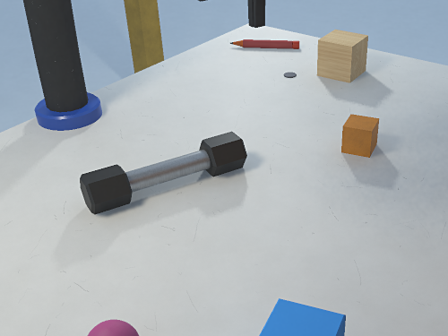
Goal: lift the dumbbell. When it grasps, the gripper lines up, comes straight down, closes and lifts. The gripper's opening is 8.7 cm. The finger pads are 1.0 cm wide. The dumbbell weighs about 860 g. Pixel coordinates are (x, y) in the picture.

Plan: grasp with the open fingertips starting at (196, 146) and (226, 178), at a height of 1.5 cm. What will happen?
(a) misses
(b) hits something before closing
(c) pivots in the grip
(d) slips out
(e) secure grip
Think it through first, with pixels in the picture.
Way in: clear.
The fingers overlap it by 2.5 cm from their tips.
Width at the pads: 4.6 cm
Once gripped, the pads press on it head-on.
Weight: about 860 g
Center of mass: (167, 170), 5.6 cm horizontally from the middle of where it's gripped
That's more twist than the pads can resist.
Answer: c
